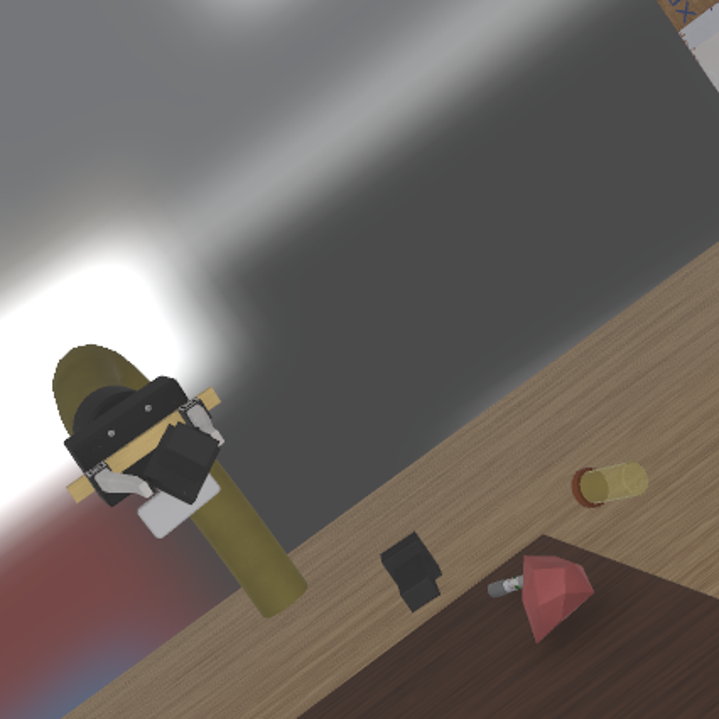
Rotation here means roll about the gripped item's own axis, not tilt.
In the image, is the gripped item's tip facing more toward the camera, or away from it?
toward

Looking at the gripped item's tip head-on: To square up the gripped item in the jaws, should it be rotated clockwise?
yes

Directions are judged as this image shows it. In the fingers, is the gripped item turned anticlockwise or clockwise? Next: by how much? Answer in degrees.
anticlockwise, 28 degrees

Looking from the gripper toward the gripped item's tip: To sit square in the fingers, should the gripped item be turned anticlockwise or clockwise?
anticlockwise

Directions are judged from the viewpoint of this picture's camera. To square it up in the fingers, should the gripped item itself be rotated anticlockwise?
no
